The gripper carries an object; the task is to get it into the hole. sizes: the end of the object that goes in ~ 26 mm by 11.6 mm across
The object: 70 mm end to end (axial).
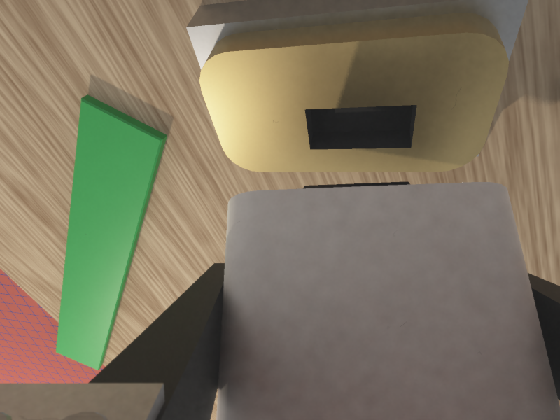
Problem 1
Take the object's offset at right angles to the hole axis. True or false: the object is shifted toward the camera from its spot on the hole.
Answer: False

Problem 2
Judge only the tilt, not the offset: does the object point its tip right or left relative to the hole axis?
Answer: left

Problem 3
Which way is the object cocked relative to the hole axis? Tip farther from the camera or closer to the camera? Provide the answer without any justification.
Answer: closer

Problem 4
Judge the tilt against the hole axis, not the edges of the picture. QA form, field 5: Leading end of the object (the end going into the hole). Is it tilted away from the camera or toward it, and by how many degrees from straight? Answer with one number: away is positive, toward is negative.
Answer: -19°

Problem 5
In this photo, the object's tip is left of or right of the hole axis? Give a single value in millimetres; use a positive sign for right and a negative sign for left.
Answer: -0.5

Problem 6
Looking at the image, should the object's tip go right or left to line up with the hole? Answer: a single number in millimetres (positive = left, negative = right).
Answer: -0.5

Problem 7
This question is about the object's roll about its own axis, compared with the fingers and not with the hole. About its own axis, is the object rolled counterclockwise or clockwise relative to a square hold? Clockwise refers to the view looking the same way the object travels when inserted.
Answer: counterclockwise

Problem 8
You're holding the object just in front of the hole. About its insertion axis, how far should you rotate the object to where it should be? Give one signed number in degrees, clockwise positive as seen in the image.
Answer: -6°

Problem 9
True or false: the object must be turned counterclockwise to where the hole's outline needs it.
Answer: True

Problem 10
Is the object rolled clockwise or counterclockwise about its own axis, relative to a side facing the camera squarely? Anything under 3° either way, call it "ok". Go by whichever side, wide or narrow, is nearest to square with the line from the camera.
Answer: clockwise
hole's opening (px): (359, 129)
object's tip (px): (353, 192)
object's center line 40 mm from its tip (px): (366, 361)
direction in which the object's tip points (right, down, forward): [0.00, -0.93, 0.36]
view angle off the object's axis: 67°
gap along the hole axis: 18.8 mm
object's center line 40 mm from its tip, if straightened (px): (344, 349)
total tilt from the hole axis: 20°
